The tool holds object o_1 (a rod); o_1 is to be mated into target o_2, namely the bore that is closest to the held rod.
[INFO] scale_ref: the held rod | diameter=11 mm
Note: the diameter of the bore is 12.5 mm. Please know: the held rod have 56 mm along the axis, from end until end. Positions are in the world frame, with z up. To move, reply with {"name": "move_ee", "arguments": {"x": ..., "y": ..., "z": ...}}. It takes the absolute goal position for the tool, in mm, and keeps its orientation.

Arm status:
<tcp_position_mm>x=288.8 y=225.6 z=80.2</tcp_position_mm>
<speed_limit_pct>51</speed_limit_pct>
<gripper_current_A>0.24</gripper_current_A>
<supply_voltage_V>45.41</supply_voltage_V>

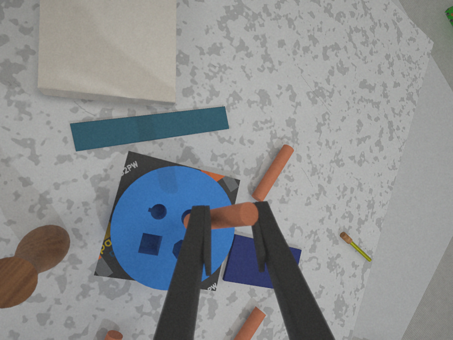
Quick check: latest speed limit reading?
51%
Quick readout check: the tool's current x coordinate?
288.8 mm
